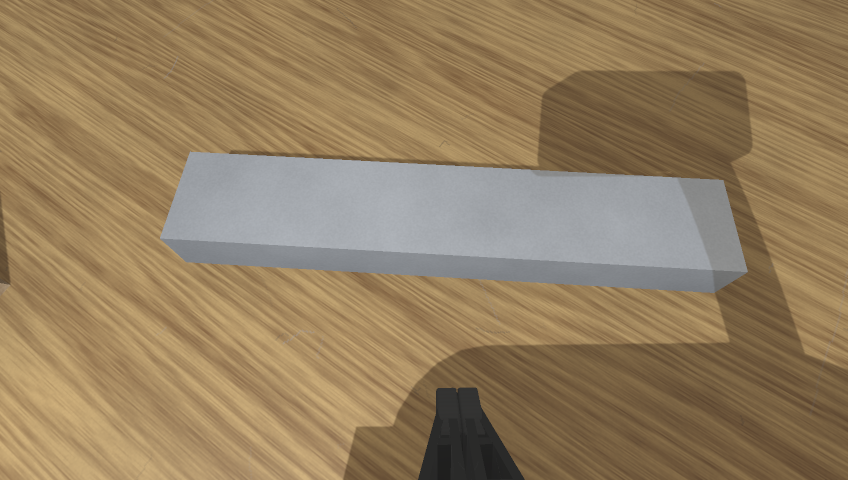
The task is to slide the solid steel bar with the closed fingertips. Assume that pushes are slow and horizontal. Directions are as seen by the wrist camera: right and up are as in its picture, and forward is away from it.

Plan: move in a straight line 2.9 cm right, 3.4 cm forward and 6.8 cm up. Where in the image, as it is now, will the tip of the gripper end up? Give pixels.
(533, 178)

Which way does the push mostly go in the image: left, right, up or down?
up

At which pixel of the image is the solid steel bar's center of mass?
(450, 221)

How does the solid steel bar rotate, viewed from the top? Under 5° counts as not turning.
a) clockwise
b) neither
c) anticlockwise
c
